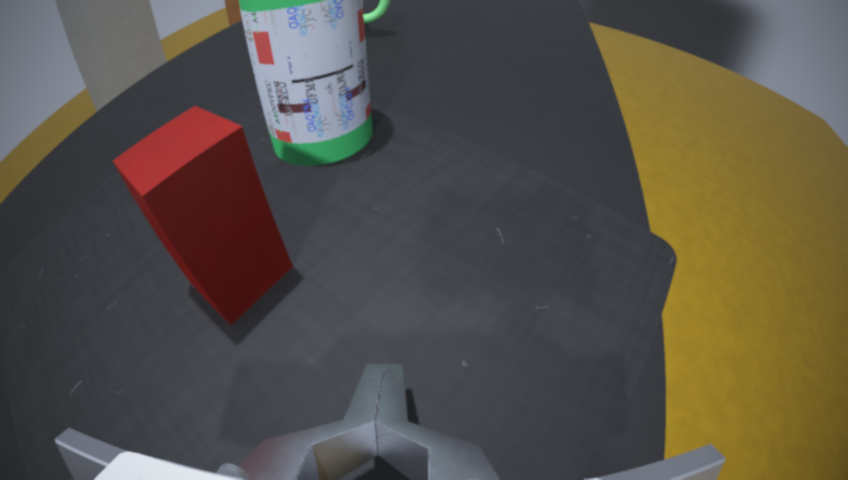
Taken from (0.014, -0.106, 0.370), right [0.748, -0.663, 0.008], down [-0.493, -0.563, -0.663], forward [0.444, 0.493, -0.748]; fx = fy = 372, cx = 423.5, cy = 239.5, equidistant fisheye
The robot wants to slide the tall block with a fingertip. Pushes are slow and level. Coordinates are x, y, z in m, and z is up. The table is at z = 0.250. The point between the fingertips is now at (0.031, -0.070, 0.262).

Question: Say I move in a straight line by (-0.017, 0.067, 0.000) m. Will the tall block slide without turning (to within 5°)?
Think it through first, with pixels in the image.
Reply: The push goes from (385, 380) to (246, 272).
In the image, it goes mostly left.
The center of mass is at (207, 219). Projected to the push's height, it's at (228, 256).
The push's line passes through the center of mass.
Pushing left, through the center of mass, slides it with almost no turn.
Answer: Yes
